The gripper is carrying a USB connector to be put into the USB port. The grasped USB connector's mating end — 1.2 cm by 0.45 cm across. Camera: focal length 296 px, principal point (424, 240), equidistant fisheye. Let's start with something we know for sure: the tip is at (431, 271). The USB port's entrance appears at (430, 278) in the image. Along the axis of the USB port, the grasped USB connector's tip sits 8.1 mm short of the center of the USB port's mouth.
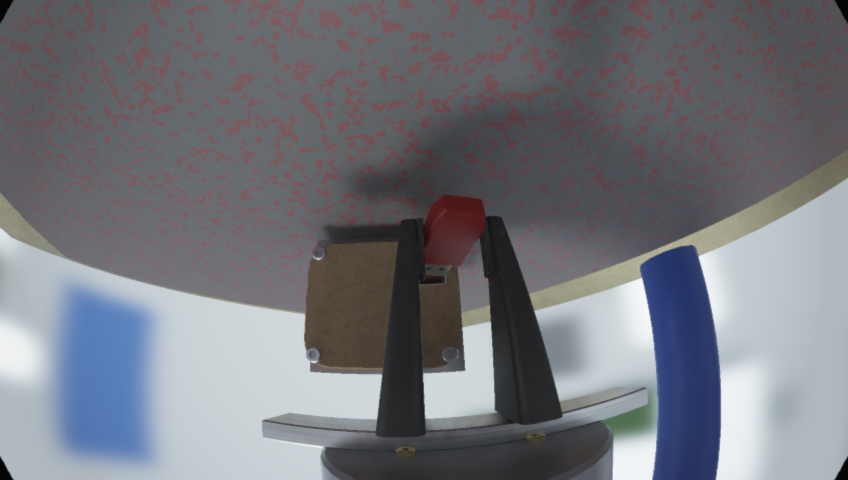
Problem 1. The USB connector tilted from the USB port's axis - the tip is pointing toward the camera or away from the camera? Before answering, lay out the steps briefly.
Tip at (431, 271)
30 mm back along its center line: (453, 227)
If it were straight, that would be at (433, 241)
The difference has a component of 18.2 px away from the camera
At about 2.76 px/mm, that's 18.2 / 2.76 = 6.6 mm
Its tail end leans asin(6.6 / 30) = 13° that way, so its tip points toward the camera
Final answer: toward
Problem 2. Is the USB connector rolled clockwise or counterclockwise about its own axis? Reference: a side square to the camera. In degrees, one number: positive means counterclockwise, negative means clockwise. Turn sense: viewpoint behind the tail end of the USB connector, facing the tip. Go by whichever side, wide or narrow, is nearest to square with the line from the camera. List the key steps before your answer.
Across its tip, its midline runs from (416, 270) to (444, 271)
Square to the camera, that would run from (418, 264) to (444, 277)
So it's rolled about 28° counterclockwise
Final answer: 28
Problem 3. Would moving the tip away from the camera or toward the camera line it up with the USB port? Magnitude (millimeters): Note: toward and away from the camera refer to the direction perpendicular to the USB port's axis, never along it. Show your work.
Tip at (431, 271), USB port at (430, 278)
Gap along the axis ≈ 8.1 mm
Pushed straight in, it lands at (430, 276)
Its miss has a component of 1.9 px away from the camera
Scale that way ≈ 2.17 px/mm
Offset = 1.9 / 2.17 = 0.9 mm
Final answer: toward, 0.9 mm
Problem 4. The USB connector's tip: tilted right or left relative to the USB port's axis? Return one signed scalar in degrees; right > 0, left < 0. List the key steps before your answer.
Tip at (431, 271)
30 mm back along its center line: (453, 227)
If it were straight, that would be at (433, 241)
The difference has a component of 19.0 px right
At about 3.06 px/mm, that's 19.0 / 3.06 = 6.2 mm
Its tail end leans asin(6.2 / 30) = 12° that way, so its tip points left
Final answer: -12
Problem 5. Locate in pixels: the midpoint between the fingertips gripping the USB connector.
(451, 221)
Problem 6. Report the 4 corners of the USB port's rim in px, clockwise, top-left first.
(416, 274), (444, 272), (445, 283), (417, 284)
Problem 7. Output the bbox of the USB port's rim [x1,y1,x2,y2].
[416, 272, 445, 284]
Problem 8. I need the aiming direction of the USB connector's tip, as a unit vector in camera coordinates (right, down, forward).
[-0.23, 0.57, 0.79]
